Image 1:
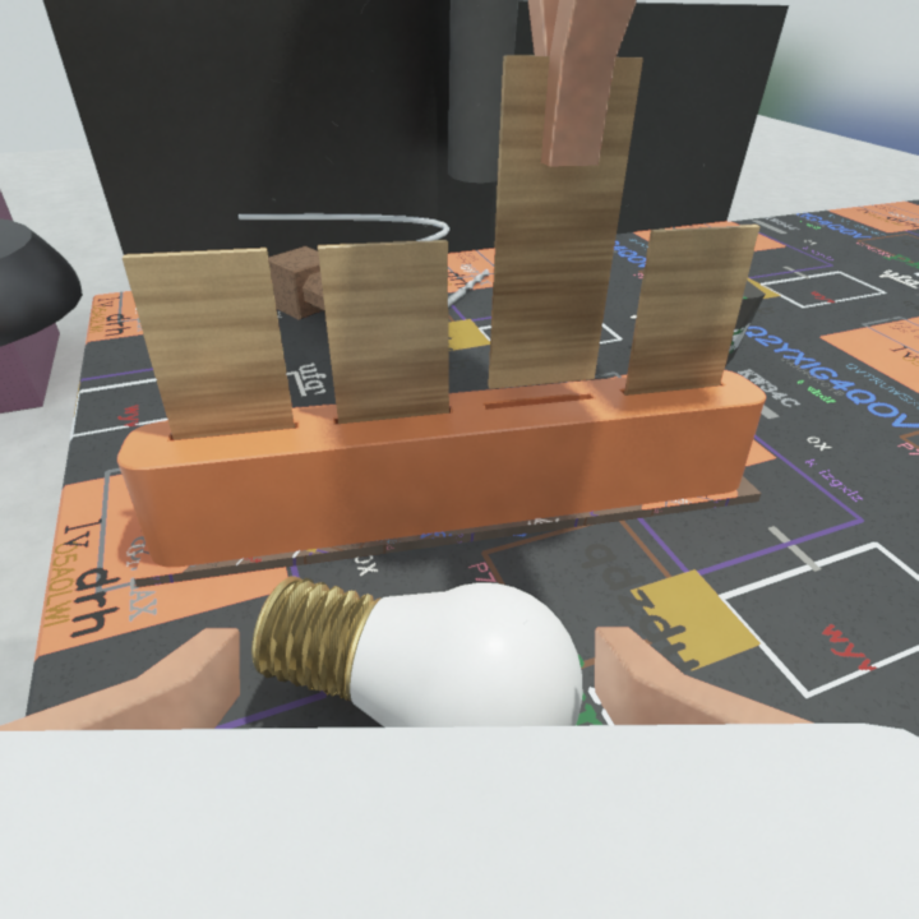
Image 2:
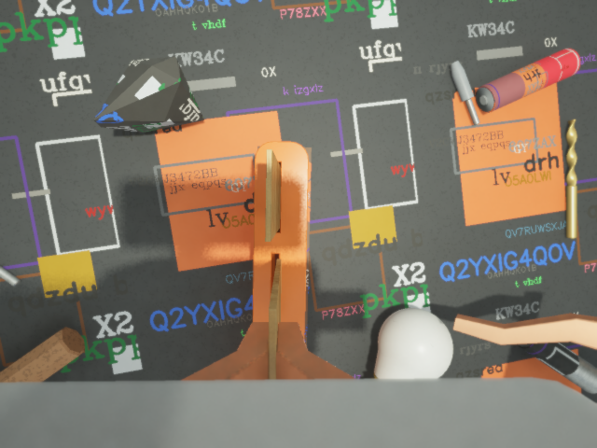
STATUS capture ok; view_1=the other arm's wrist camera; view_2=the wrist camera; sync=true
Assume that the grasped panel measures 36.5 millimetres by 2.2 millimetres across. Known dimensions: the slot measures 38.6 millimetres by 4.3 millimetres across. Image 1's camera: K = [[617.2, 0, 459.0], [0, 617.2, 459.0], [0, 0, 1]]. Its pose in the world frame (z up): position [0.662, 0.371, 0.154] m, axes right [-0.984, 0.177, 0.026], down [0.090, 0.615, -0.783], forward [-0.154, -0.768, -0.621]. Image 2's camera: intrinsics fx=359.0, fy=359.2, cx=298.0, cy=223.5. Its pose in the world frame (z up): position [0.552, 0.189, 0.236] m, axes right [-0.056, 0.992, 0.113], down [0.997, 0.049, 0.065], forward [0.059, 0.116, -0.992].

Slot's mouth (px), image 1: (539, 400)
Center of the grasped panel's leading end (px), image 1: (541, 382)
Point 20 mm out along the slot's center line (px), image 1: (543, 345)
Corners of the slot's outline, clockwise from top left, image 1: (483, 403), (589, 392), (594, 398), (486, 408)
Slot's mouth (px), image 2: (274, 287)
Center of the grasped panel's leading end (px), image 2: (278, 292)
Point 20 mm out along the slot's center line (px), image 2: (272, 297)
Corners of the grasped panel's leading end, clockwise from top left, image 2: (276, 259), (281, 259), (280, 326), (276, 326)
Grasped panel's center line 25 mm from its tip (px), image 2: (277, 306)
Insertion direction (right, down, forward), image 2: [0.00, -0.06, 1.00]
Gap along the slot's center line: 8.0 mm
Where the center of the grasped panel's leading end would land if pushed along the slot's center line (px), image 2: (279, 289)
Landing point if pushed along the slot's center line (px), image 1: (540, 404)
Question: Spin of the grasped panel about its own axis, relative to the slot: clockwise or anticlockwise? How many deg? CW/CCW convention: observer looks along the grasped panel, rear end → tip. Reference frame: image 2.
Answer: 1° anticlockwise
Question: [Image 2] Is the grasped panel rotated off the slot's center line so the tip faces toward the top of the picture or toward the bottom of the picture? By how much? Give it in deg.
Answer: 0°
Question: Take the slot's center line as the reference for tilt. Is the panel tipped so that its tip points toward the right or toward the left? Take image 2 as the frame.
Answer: Its tip points toward the left.
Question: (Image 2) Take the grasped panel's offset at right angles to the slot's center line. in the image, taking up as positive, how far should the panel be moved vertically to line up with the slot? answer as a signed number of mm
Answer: +0.7 mm
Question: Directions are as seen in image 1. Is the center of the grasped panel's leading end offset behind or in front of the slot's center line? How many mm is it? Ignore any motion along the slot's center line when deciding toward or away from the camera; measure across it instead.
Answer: 2.7 mm in front
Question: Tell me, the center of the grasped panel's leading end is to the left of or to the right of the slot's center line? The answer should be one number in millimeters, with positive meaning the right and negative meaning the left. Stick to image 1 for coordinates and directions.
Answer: +0.3
